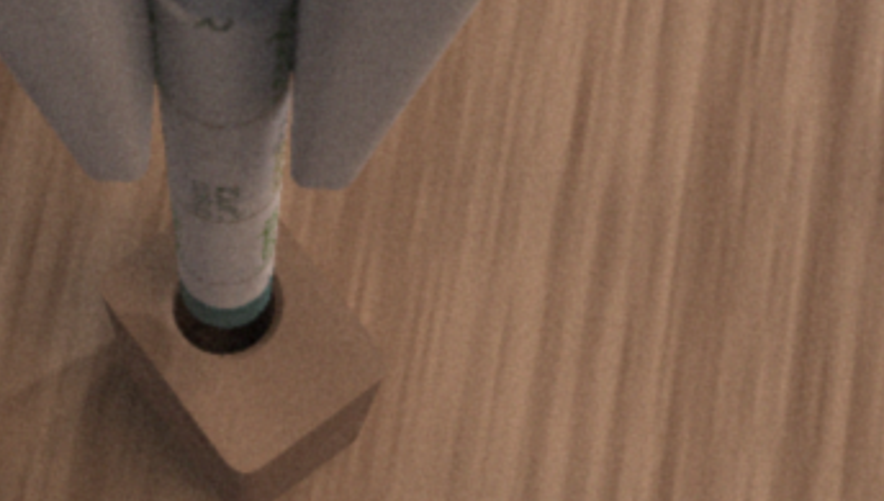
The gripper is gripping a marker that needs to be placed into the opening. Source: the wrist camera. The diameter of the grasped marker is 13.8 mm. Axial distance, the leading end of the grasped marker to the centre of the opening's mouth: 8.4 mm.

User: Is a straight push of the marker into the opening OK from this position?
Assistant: Yes. It's lined up and straight, so guide it straight in.
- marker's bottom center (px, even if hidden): (225, 285)
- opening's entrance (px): (223, 302)
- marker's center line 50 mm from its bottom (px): (224, 174)
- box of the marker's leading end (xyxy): [187, 248, 264, 322]
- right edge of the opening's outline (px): (275, 300)
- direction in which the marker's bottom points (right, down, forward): [0.02, 0.24, 0.97]
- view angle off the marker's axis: 15°
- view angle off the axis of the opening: 15°
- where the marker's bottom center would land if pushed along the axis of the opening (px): (226, 299)
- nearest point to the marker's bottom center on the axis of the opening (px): (222, 288)
